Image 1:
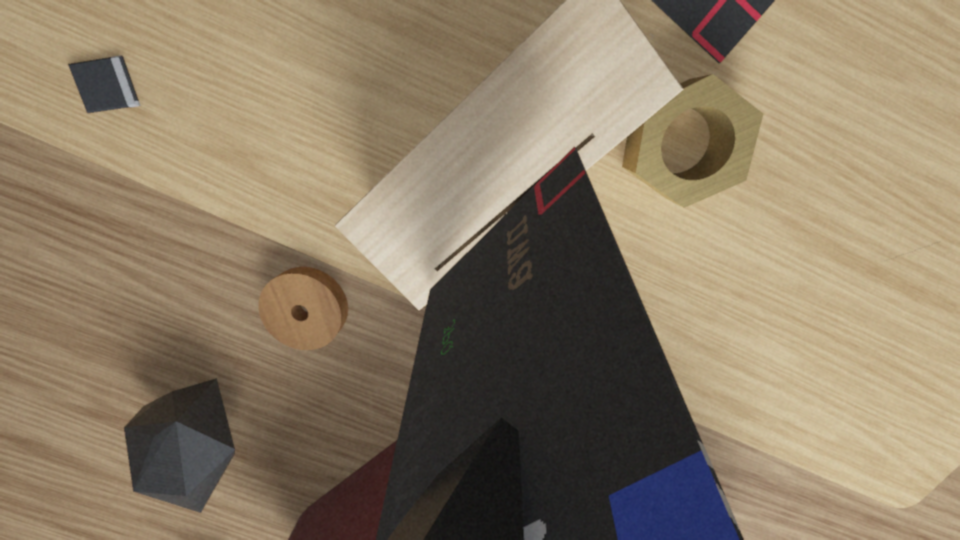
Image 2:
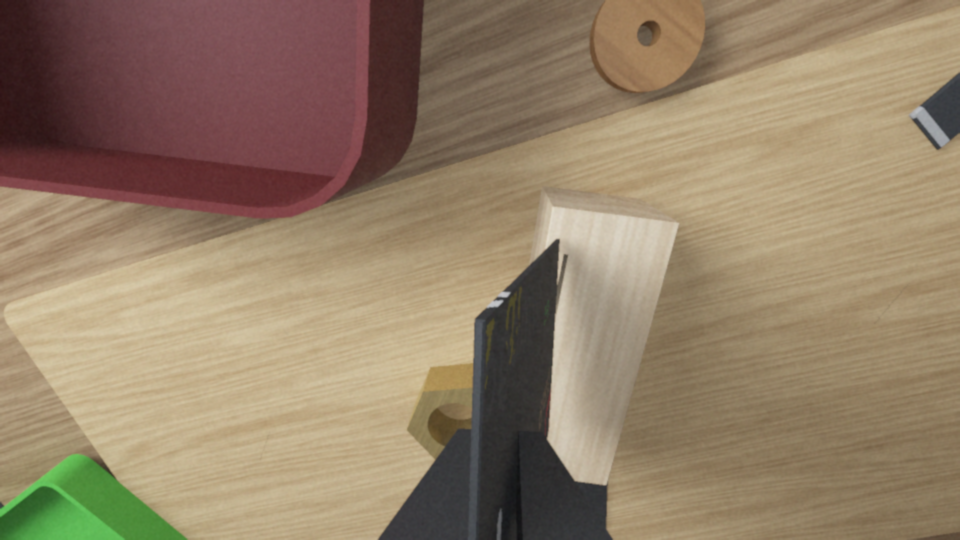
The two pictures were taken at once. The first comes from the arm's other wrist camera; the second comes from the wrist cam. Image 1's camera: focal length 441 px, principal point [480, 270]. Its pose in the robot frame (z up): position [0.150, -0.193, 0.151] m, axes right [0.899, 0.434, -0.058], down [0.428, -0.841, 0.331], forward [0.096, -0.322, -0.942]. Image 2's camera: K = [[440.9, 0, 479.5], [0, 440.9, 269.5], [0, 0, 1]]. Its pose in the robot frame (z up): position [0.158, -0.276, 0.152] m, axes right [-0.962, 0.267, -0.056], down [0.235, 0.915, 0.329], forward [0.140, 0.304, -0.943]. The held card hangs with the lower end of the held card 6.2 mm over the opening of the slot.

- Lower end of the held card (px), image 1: [495, 225]
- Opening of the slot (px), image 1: [509, 206]
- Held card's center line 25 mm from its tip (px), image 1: [494, 284]
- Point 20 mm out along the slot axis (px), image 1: [510, 224]
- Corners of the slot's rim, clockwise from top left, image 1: [436, 266], [589, 135], [592, 139], [439, 269]
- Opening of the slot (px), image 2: [548, 342]
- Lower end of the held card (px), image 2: [552, 336]
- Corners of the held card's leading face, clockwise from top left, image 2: [556, 243], [559, 243], [549, 424], [546, 424]
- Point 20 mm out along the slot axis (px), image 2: [556, 381]
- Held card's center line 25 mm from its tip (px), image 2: [543, 369]
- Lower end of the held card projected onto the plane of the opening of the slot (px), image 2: [550, 326]
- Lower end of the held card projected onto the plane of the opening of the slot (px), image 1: [495, 220]

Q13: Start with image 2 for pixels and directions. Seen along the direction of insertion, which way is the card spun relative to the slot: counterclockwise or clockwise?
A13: It's spun counterclockwise.

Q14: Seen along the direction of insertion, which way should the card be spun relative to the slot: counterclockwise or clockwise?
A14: It should be spun clockwise.

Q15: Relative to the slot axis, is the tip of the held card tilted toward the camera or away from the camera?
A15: Away

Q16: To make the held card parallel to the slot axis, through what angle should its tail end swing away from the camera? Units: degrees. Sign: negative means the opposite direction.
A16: 12.8

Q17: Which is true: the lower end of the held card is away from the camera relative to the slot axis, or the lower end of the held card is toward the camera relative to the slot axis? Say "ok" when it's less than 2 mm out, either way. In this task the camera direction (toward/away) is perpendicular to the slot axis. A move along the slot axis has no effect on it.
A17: Toward

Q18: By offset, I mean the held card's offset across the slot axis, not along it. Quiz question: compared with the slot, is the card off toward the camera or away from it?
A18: Toward it

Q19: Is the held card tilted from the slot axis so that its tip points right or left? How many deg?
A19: 8.1° right

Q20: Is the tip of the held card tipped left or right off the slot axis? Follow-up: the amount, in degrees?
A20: 8.1° right

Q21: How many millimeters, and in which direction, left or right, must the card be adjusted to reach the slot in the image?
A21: 1.4 mm, left

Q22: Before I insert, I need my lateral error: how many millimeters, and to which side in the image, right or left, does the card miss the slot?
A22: 1.4 mm, right

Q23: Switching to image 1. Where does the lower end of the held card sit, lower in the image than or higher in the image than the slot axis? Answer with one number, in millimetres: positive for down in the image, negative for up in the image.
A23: 3.7

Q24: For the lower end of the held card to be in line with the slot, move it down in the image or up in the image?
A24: Up

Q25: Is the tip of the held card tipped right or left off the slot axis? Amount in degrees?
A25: 1.1° left
